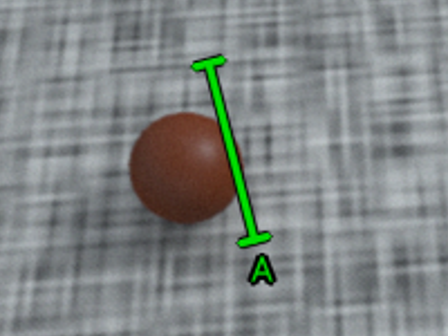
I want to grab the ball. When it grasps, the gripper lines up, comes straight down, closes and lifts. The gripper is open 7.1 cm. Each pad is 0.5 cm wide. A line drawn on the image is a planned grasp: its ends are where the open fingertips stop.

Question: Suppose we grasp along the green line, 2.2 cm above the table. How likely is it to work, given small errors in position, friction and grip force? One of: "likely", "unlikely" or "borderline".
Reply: unlikely
